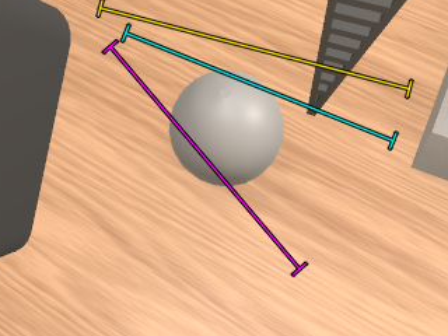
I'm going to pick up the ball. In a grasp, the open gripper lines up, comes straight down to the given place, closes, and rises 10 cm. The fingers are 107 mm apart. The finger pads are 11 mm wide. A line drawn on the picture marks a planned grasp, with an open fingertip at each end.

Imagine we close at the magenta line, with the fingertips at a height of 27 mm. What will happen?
It slips out of the fingers as they lift.
